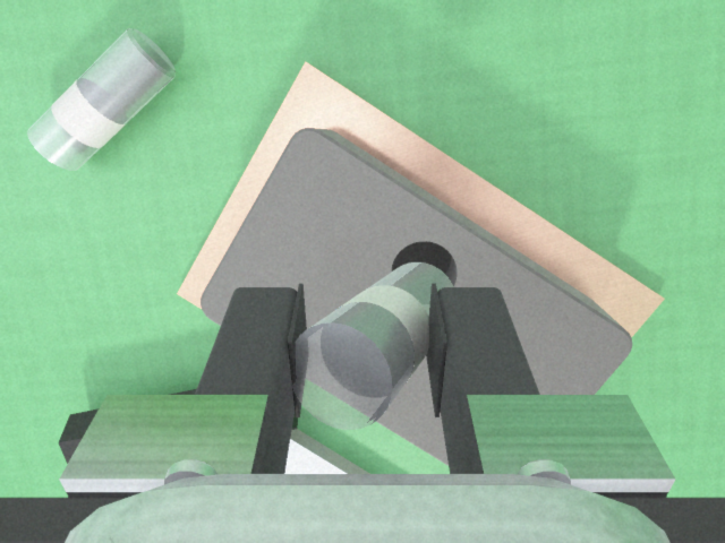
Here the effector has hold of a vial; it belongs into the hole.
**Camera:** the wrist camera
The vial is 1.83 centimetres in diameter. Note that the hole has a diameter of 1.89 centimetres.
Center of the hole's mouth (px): [423, 273]
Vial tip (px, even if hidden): [420, 298]
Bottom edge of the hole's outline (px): [423, 304]
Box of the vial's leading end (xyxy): [388, 265, 453, 330]
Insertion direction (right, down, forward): [0.08, -0.25, 0.97]
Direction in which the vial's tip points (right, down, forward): [0.37, -0.22, 0.91]

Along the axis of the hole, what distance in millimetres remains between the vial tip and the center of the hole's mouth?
Hard to tell from nearly end-on: roughly 14 to 30 mm. A look from the side would settle it.
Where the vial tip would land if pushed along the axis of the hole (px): [419, 273]
